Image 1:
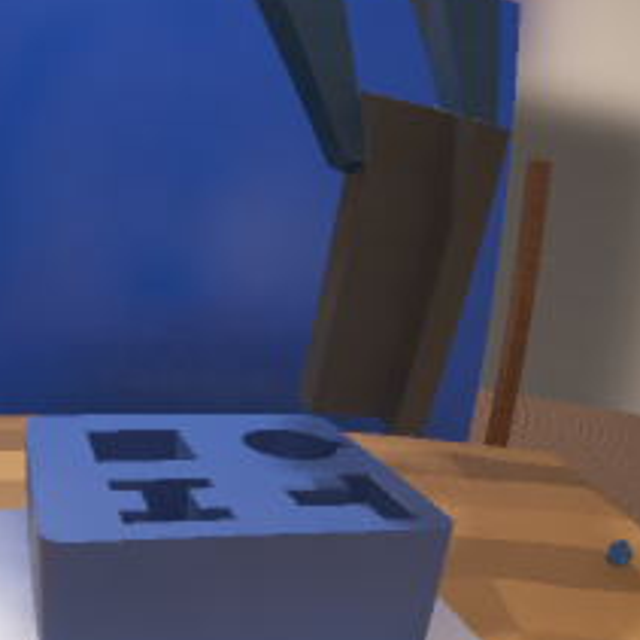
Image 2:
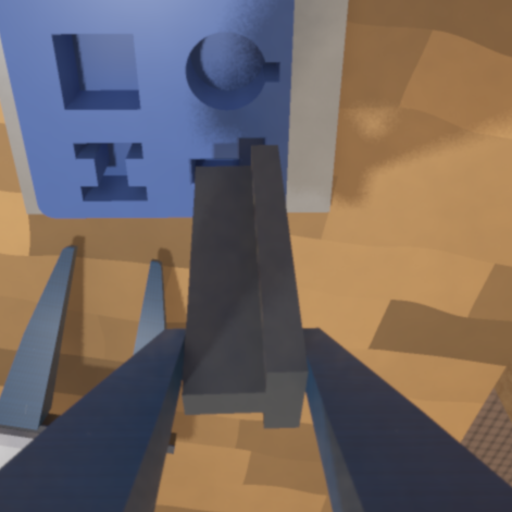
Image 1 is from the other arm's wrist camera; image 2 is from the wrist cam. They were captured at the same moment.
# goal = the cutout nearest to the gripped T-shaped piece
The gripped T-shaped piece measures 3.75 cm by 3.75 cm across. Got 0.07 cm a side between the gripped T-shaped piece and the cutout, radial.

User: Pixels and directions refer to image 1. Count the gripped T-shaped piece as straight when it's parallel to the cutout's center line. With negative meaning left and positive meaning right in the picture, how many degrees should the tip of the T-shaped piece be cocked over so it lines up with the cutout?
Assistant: 7°

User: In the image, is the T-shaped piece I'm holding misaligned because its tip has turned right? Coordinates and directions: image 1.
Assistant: No

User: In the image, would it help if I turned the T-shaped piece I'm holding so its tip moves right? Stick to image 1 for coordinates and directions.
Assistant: Yes

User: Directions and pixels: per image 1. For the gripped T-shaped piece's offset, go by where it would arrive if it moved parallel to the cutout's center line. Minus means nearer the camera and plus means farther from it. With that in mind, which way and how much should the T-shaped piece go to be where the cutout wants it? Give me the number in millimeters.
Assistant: -13.8 mm

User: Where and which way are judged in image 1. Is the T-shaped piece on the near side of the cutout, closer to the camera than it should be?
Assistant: No

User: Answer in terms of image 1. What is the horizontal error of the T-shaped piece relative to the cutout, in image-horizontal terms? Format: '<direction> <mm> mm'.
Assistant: left 1.8 mm

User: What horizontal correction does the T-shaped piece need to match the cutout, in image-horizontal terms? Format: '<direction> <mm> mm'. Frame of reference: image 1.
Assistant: right 1.8 mm

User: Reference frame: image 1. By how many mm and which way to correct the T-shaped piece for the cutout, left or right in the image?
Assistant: 1.8 mm right

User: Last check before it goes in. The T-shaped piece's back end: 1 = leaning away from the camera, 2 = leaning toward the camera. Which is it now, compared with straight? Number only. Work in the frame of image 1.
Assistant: 2

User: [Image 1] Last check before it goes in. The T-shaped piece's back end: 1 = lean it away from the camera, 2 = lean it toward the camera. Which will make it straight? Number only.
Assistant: 1
